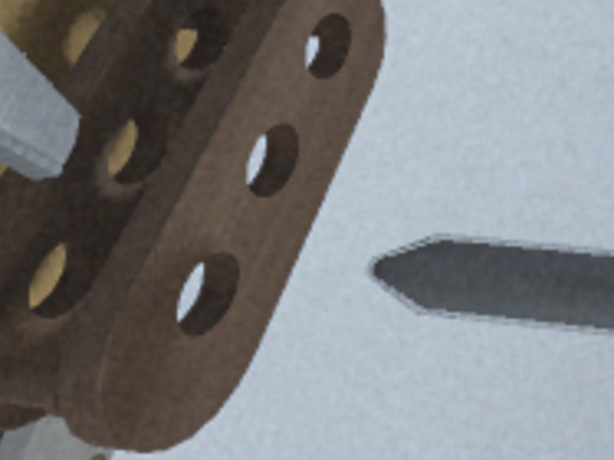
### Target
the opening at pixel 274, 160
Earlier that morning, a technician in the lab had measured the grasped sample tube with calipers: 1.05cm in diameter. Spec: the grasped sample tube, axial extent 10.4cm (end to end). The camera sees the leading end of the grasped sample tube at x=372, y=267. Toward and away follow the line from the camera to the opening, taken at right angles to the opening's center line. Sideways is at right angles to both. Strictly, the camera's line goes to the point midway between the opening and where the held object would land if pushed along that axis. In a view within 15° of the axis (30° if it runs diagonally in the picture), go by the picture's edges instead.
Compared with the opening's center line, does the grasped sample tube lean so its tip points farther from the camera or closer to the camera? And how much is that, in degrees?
0°
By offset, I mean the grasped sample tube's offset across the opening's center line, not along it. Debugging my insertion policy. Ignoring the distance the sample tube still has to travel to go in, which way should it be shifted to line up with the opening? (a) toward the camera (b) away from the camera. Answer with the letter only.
b
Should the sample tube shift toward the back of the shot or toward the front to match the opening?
Toward the back
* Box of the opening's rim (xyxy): [247, 123, 299, 197]
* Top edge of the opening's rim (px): x=286, y=123
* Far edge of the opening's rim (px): x=296, y=163
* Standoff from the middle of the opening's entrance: 27.0 mm
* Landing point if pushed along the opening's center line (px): x=211, y=251
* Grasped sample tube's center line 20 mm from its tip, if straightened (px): x=497, y=280
